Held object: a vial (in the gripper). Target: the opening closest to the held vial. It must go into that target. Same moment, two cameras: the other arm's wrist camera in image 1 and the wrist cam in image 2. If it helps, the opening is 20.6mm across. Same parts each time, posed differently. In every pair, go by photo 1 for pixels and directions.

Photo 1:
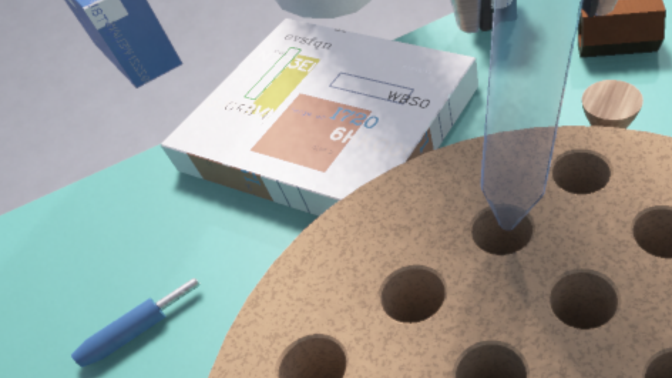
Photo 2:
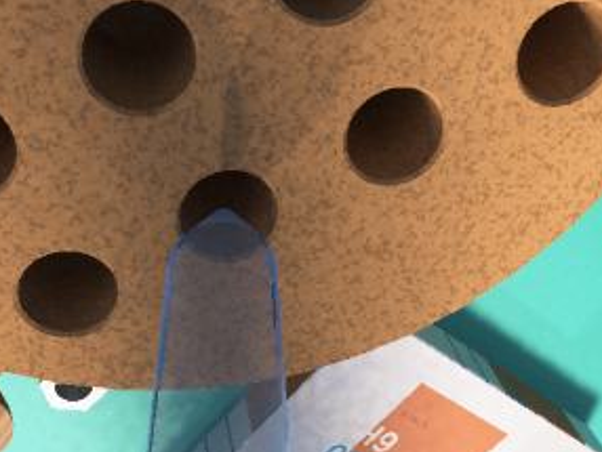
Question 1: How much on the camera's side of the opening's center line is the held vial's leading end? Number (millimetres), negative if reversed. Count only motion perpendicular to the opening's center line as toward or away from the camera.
1
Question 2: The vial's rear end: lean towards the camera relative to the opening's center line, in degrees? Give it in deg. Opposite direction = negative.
-3
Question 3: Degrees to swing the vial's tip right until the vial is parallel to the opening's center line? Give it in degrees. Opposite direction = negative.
8
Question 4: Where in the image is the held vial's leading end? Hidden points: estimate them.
(507, 224)

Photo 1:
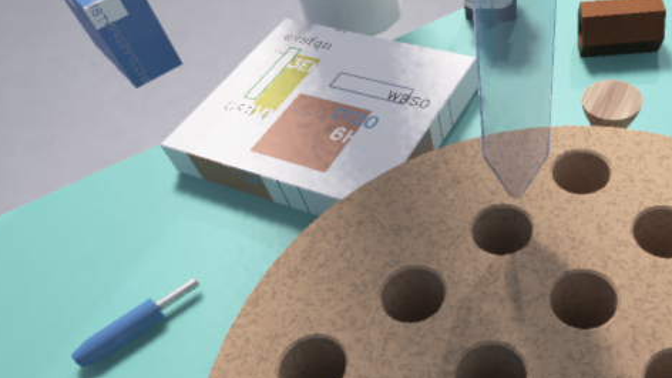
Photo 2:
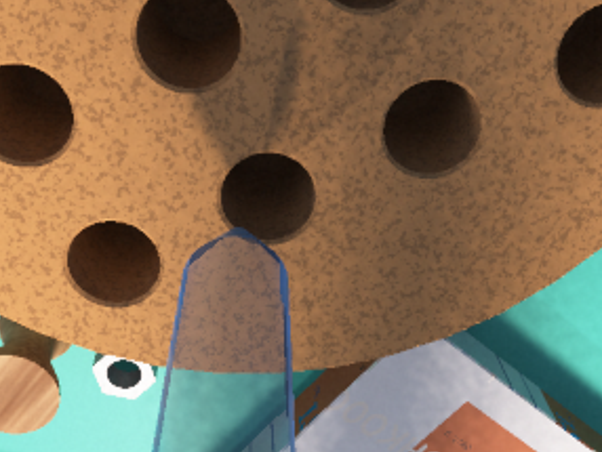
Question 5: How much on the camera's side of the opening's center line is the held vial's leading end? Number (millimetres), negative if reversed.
-5
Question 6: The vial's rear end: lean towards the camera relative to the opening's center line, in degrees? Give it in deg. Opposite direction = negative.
-2
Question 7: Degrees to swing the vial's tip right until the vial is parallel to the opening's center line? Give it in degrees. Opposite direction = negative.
1
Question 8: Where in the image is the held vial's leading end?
(516, 192)
